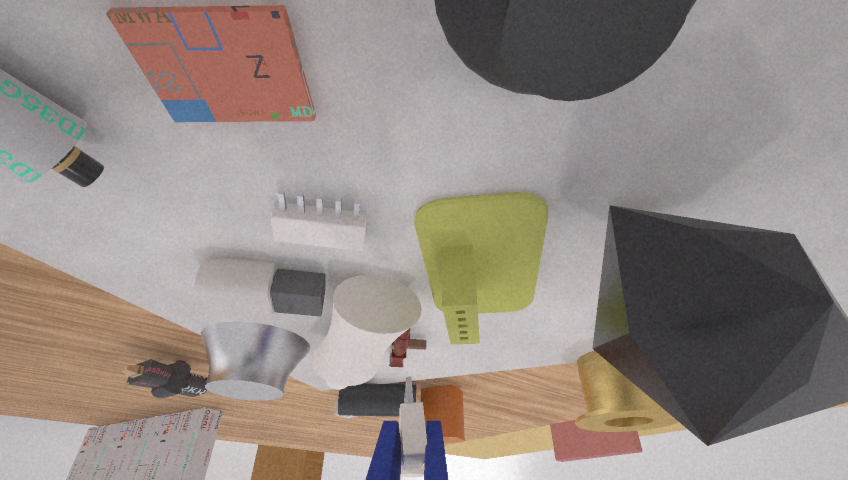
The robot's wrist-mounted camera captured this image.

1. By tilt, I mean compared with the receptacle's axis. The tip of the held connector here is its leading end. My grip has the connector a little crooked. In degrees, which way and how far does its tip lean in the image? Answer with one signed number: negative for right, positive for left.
7°
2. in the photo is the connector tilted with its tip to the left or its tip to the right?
left
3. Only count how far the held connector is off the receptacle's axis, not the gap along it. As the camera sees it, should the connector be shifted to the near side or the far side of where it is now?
the near side
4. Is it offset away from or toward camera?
Away
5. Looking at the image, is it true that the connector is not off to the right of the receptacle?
Yes
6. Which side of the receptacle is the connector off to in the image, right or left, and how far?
Left, 17.2 mm
